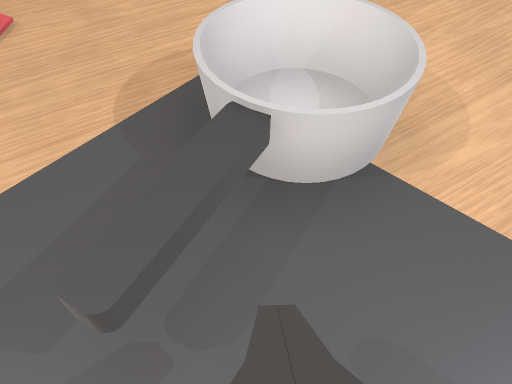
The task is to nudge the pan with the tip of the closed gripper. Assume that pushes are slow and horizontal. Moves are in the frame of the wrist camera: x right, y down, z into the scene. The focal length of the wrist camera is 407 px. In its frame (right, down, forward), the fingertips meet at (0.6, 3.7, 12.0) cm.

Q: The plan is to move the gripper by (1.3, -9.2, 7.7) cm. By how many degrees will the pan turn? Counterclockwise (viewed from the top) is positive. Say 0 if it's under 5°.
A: 0
